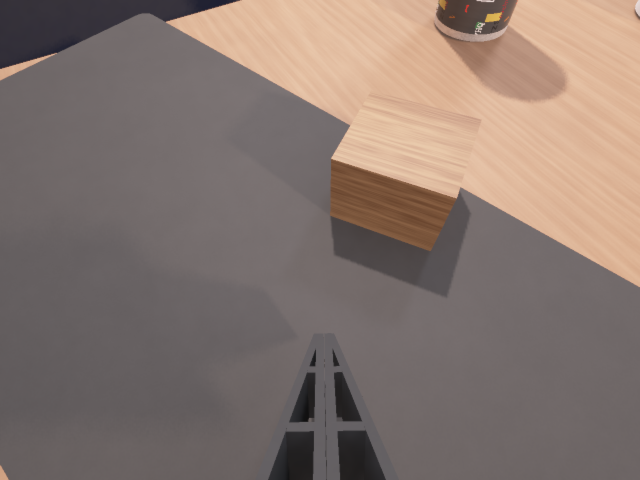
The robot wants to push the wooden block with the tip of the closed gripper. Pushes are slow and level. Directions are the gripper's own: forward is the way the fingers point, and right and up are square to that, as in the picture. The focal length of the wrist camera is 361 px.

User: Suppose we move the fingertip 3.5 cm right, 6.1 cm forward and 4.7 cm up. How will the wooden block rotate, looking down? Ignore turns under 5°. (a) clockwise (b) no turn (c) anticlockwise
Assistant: b

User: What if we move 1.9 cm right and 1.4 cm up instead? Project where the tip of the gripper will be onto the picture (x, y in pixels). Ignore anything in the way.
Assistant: [378, 313]

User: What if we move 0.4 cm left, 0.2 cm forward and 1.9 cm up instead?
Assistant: [313, 299]

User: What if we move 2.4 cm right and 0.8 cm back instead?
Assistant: [396, 361]

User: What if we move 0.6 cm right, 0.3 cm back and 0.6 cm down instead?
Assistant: [342, 368]
